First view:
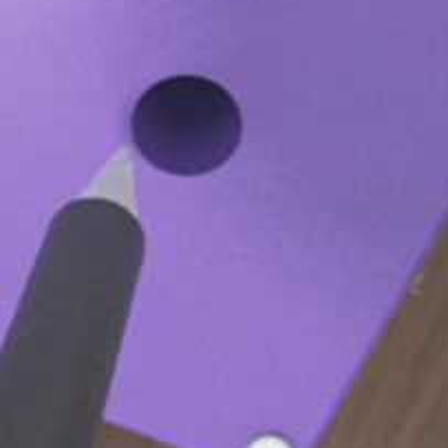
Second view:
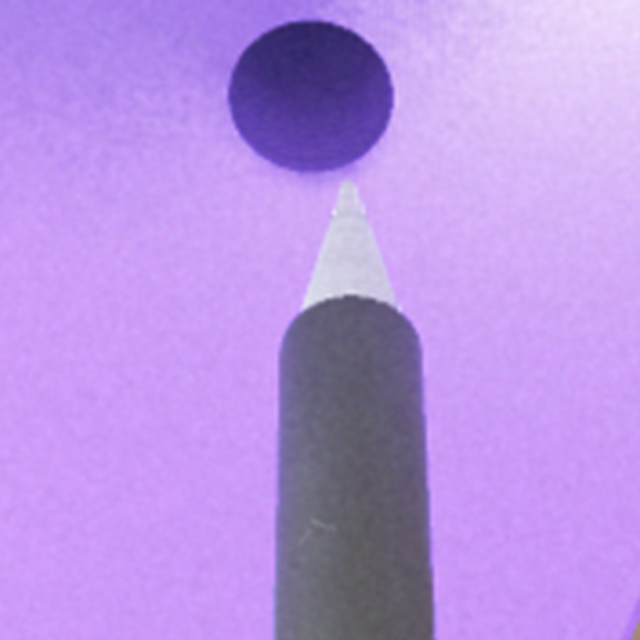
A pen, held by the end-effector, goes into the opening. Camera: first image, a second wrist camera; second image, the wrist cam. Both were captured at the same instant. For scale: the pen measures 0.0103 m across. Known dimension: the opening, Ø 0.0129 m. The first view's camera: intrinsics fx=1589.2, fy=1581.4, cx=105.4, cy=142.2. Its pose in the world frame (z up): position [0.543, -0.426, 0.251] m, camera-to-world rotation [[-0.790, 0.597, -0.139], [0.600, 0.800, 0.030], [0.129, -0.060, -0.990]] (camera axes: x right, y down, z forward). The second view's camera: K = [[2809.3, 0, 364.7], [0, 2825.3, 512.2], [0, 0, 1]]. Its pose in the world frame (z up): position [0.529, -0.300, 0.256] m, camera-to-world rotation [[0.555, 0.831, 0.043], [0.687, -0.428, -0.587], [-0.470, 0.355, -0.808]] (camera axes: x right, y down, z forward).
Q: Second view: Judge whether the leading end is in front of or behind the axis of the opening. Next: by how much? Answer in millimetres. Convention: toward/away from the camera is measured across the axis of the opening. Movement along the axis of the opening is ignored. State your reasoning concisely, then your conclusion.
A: The second view: leading end at x=348, y=186, opening at x=311, y=97
The first view: leading end at x=125, y=149, opening at x=186, y=126
Let g be the gap along the axis, d the offset away from the second view's camera, and s the offset to the right in the second view
s ≈ 3.1 mm
In the second view it looks 6.7 mm out along the axis: 0.42 g + 0.91 d - 0.01 s = 6.7
In the first view it looks -6.8 mm across the axis (right is positive): -1.0 d - 0.08 s = -6.8
Solving: g = 1.8 mm, d = 6.6 mm
Answer: 6.6 mm behind

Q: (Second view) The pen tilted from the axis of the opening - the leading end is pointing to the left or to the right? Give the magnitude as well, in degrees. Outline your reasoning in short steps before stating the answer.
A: Leading end at x=348, y=186
50 mm back along its center line: x=353, y=595
If it were straight, that would be at x=344, y=548
The difference has a component of 10.4 px to the right
At about 15.75 px/mm, that's 10.4 / 15.75 = 0.7 mm
Its back end leans asin(0.7 / 50) = 1° that way, so its leading end points to the left
Answer: 1° left

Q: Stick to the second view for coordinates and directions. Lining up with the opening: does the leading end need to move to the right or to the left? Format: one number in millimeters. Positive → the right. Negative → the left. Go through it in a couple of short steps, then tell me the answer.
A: Leading end at x=348, y=186, opening at x=311, y=97
Gap along the axis ≈ 1.9 mm
Pushed straight in, it lands at x=348, y=175
Its miss has a component of 39.5 px to the right
Scale that way ≈ 12.85 px/mm
Offset = 39.5 / 12.85 = 3.1 mm
Answer: -3.1
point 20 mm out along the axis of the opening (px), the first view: x=182, y=202
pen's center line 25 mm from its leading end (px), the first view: x=93, y=250
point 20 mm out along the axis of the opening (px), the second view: x=306, y=218
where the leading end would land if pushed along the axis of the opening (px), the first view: x=126, y=142
